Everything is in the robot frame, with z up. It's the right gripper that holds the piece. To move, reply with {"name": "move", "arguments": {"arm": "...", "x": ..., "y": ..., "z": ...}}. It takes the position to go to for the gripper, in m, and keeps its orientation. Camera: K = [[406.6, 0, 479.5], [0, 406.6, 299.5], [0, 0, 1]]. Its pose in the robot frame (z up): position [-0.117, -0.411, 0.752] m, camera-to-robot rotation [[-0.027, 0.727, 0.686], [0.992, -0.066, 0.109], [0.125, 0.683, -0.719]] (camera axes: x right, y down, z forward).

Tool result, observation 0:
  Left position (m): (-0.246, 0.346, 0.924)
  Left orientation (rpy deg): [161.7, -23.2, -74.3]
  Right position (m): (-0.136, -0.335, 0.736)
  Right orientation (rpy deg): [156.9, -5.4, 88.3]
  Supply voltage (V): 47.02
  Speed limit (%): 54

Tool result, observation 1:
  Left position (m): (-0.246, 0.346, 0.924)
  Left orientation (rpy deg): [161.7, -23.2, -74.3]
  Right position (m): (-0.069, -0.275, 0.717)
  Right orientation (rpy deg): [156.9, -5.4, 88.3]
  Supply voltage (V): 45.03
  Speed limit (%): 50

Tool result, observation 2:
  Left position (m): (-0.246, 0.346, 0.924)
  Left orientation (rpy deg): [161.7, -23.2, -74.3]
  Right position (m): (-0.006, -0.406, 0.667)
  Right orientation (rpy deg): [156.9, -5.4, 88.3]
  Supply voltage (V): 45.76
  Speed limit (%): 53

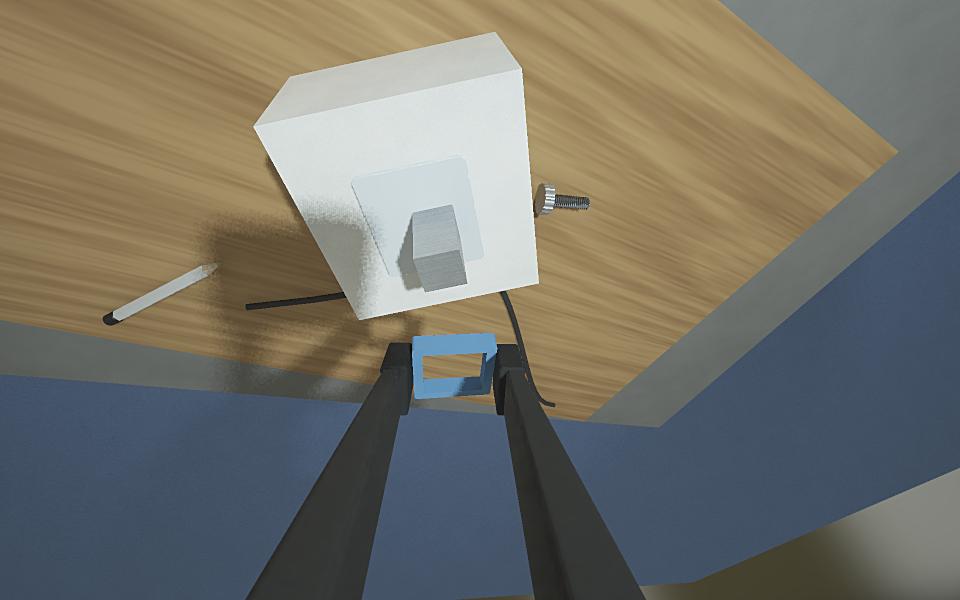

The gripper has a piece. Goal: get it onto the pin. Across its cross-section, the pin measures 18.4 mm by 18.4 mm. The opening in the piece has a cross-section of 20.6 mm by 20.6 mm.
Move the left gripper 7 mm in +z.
{"name": "move", "arguments": {"arm": "left", "x": -0.246, "y": 0.346, "z": 0.931}}

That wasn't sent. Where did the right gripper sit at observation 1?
(-0.069, -0.275, 0.717)
